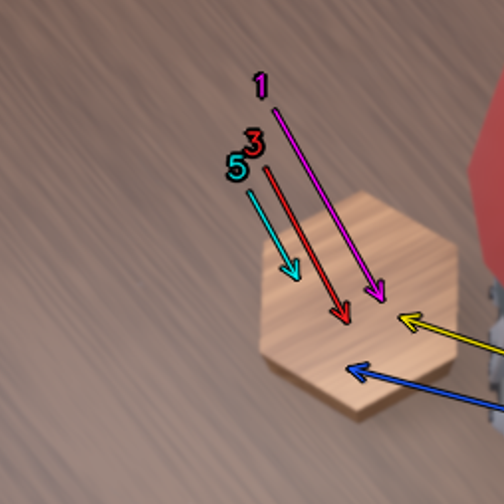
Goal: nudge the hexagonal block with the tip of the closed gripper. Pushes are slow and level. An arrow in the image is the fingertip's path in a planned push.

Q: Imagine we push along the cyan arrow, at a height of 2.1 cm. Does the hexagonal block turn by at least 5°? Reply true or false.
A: true
